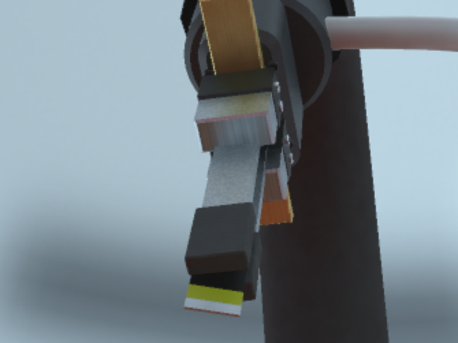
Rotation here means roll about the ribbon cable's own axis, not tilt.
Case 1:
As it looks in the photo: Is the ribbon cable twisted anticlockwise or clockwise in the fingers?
Clockwise

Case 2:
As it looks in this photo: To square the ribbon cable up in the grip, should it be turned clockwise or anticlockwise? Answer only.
Anticlockwise

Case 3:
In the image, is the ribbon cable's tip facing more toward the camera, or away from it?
Toward

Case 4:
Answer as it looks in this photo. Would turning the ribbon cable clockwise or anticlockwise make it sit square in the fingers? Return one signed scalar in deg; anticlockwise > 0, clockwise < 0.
17.8

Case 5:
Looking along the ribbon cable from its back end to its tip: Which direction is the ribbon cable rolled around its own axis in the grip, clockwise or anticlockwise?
Anticlockwise
